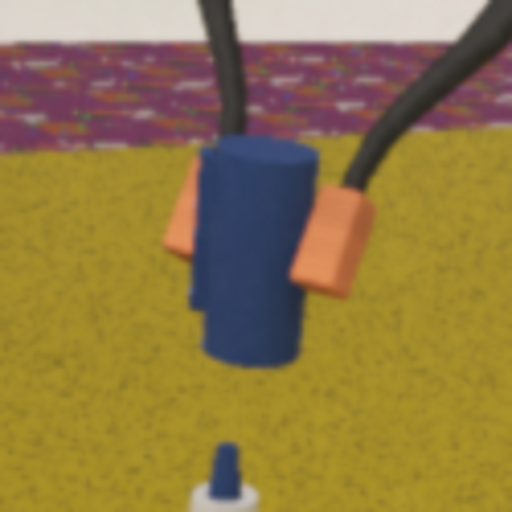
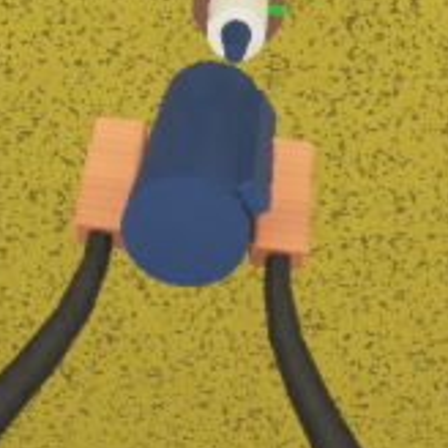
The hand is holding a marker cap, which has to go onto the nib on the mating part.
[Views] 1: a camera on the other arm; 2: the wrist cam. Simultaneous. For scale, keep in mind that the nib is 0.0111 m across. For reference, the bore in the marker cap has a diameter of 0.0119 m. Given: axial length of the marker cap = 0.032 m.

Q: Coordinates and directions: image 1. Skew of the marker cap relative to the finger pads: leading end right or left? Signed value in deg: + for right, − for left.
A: -3
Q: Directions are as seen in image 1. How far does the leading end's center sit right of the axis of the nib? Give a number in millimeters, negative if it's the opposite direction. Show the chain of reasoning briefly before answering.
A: Leading end at x=251, y=351, nib at x=227, y=445
Gap along the axis ≈ 15.8 mm
Pushed straight on, it lands at x=245, y=446
Its miss has a component of 18.1 px right
Scale that way ≈ 6.61 px/mm
Offset = 18.1 / 6.61 = 2.7 mm
Answer: 2.7
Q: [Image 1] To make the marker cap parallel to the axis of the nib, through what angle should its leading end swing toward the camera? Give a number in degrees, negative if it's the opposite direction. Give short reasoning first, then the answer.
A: If it were straight, the marker cap would be seen about 70° from end-on
It's seen about 68° from end-on
Its rear end leans 70 - 68 = 2° toward the camera, so its leading end points away from the camera
Answer: 2
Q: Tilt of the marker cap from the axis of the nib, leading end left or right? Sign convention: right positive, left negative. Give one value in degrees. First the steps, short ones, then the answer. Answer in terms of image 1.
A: Leading end at x=251, y=351
30 mm back along its center line: x=267, y=159
If it were straight, that would be at x=262, y=157
The difference has a component of 5.4 px right
At about 7.06 px/mm, that's 5.4 / 7.06 = 0.8 mm
Its rear end leans asin(0.8 / 30) = 2° that way, so its leading end points left
Answer: -2
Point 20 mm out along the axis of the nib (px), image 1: x=234, y=323
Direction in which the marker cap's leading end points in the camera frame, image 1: [-0.16, 0.91, 0.38]
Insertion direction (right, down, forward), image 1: [-0.13, 0.93, 0.36]
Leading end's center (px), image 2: x=212, y=105
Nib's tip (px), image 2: x=234, y=54
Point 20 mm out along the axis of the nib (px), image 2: x=228, y=112
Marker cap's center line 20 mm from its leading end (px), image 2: x=196, y=178
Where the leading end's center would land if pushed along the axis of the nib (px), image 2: x=219, y=60
